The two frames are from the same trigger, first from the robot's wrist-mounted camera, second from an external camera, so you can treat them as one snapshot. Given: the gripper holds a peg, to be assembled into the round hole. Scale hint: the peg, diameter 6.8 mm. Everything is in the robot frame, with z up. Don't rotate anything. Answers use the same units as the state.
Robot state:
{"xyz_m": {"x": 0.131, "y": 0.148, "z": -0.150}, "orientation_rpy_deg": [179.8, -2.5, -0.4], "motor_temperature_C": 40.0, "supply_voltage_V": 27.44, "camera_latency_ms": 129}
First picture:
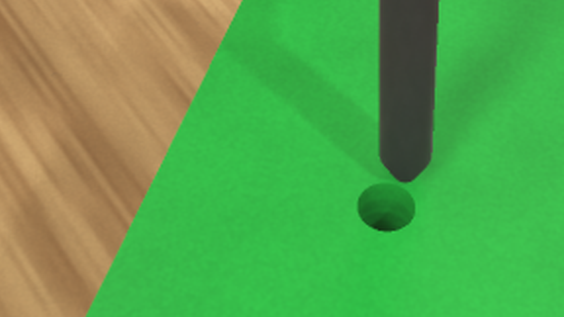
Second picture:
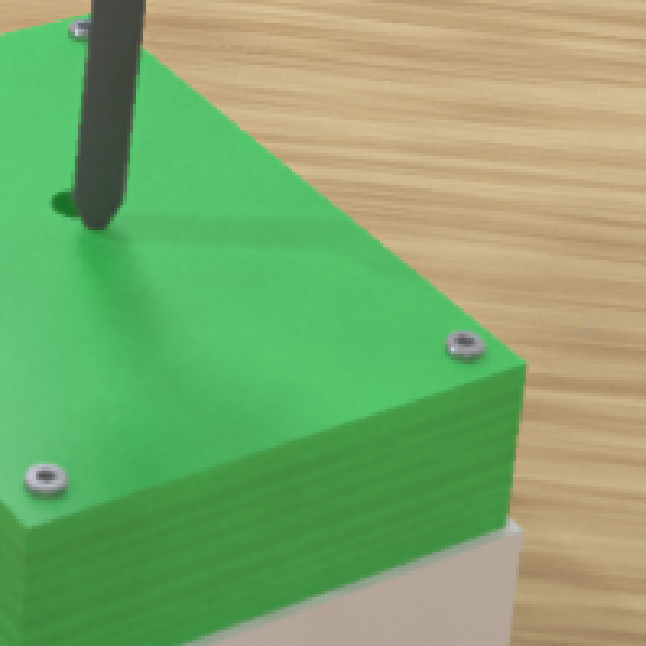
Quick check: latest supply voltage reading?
27.44 V
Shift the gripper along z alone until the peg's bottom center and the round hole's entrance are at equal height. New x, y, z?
{"x": 0.131, "y": 0.148, "z": -0.150}
